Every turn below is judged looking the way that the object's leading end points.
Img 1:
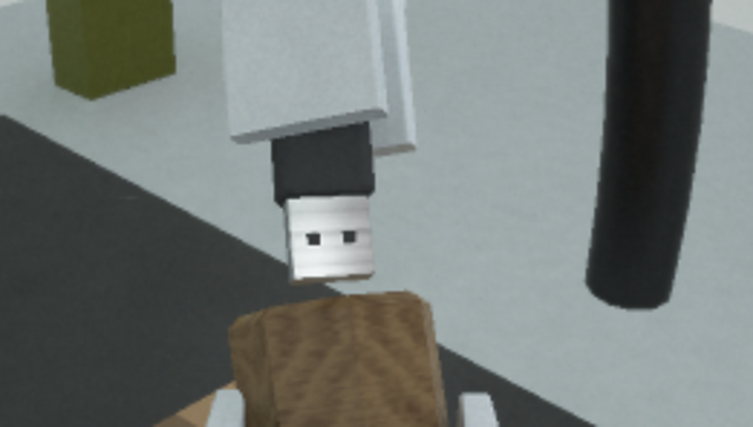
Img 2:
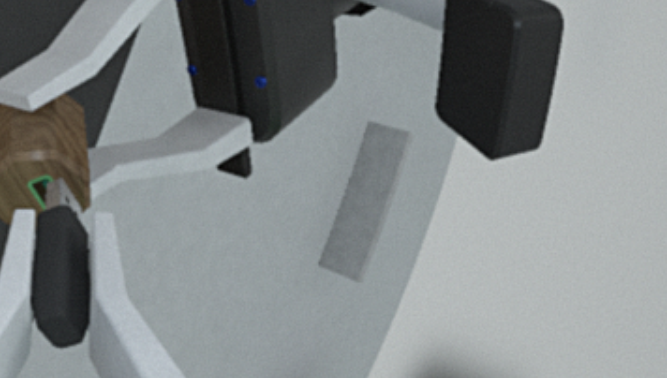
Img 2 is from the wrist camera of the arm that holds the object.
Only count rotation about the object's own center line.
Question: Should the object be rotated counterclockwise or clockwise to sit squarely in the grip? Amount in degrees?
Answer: clockwise, 28.4°
